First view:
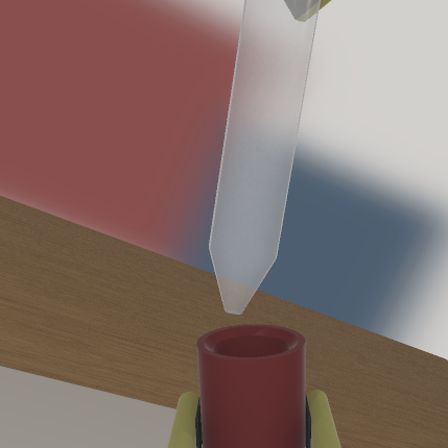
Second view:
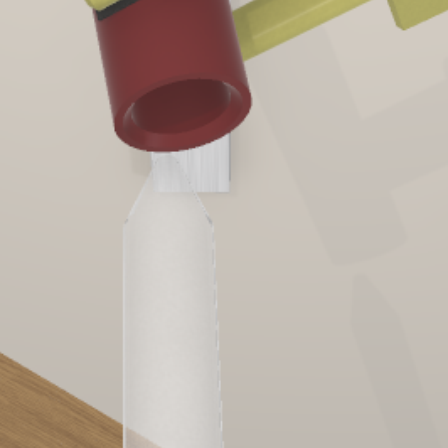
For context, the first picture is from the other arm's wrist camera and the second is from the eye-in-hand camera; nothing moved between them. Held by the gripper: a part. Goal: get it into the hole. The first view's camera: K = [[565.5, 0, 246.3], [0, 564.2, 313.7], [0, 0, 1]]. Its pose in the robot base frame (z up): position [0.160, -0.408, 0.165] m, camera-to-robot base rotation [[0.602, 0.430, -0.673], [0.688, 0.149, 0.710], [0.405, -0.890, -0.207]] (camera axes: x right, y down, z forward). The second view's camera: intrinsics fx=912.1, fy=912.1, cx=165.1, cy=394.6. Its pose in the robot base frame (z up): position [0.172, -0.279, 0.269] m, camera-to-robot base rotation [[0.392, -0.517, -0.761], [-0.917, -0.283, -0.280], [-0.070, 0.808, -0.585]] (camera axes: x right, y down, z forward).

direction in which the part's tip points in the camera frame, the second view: [-0.02, -0.93, 0.37]
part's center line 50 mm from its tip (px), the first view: (267,95)
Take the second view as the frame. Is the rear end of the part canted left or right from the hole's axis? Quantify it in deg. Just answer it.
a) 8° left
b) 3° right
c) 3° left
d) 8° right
a
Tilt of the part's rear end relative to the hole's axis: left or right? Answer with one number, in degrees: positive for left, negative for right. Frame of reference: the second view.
8
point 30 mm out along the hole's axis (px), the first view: (246,210)
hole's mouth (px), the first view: (250,340)
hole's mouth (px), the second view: (183,115)
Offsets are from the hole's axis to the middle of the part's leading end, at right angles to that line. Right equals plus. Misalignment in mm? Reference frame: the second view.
-5 mm
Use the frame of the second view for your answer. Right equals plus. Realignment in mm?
5 mm
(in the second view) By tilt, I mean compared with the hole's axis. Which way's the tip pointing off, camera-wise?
Away from the camera.
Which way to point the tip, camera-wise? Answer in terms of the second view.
Toward the camera.
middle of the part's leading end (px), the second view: (167,161)
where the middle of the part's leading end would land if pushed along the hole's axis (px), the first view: (234,332)
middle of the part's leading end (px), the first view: (233,312)
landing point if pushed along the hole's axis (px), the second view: (162,136)
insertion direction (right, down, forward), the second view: [-0.18, -0.95, 0.24]
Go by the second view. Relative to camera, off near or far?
Far
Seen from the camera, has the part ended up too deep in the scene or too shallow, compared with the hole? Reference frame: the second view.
Too deep
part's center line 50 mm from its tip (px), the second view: (172,416)
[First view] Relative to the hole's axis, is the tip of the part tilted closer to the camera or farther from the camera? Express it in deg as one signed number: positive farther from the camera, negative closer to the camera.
-5
